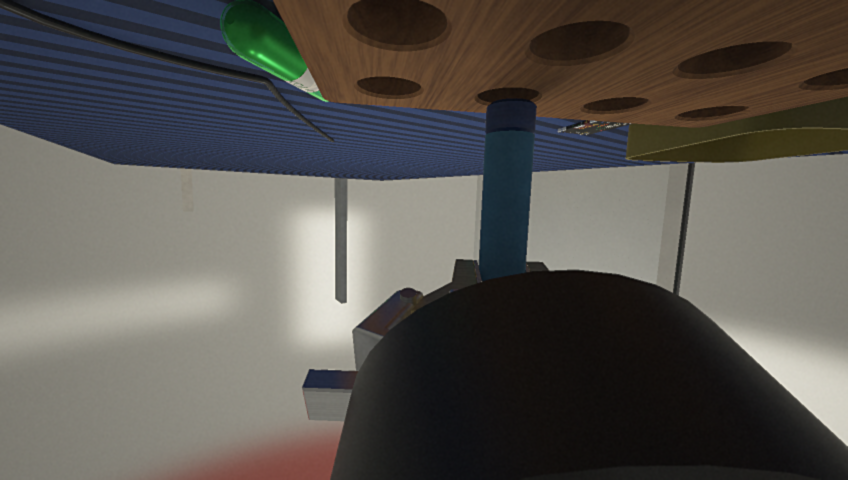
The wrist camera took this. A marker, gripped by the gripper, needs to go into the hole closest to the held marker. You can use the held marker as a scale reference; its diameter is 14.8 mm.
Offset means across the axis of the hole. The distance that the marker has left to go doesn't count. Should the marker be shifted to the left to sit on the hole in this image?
Yes

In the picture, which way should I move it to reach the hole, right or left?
left

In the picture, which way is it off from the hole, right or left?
right
